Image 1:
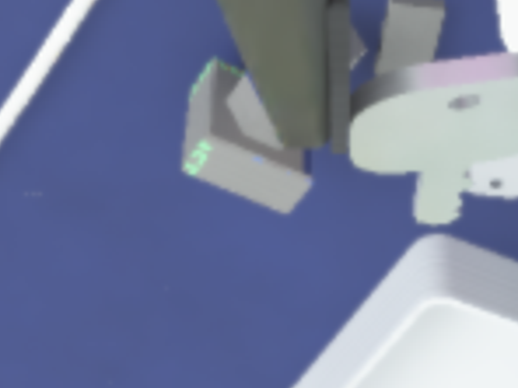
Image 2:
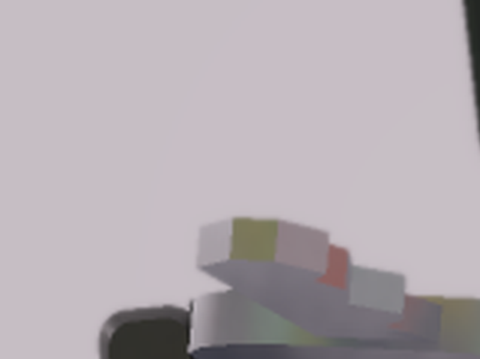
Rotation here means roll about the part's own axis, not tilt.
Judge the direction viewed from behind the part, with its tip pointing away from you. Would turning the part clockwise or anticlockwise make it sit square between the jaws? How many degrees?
Clockwise, 8.1°
